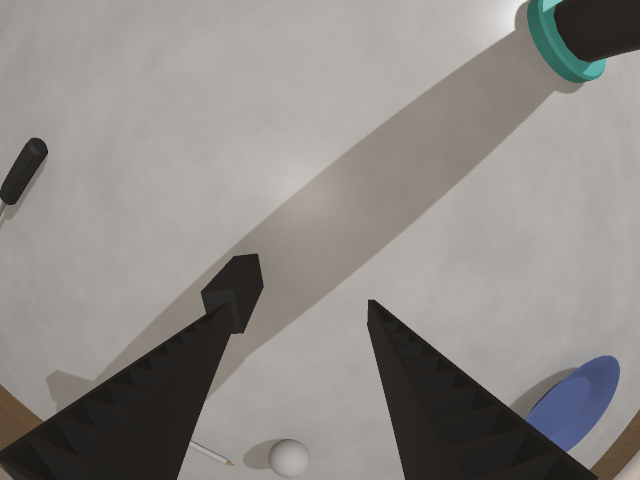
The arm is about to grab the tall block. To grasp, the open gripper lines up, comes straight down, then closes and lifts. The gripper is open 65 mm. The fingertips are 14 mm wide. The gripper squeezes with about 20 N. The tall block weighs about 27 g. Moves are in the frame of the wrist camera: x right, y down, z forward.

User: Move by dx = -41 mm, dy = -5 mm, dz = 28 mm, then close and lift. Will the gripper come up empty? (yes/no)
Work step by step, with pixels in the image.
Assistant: Open fingertips: (180, 292) and (287, 293)
Their height above the table: 46 mm
Way in: clear.
The fingers overlap it by 22 mm from their tips.
Width at the pads: 19 mm
Once gripped, the pads press on it head-on.
Weight: about 27 g
Center of mass: (237, 288), 2 mm horizontally from the middle of where it's gripped
The pads can hold that.
Answer: no
